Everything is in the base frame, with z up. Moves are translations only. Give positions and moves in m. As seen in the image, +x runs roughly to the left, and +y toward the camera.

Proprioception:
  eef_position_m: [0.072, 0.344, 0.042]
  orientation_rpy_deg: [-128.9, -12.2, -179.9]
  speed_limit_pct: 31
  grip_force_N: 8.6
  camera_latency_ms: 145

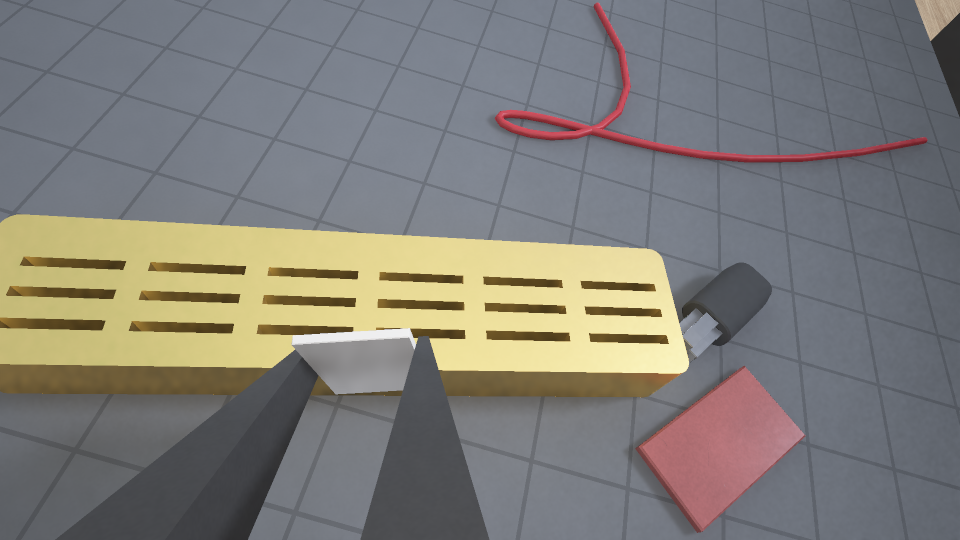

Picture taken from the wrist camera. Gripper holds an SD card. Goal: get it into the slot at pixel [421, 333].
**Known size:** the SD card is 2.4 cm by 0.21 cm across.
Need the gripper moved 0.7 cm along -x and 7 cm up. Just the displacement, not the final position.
[-0.007, 0.000, 0.070]

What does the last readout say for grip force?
8.6 N

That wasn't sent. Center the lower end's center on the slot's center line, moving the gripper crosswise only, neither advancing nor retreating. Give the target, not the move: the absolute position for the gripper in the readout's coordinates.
[0.062, 0.328, 0.042]
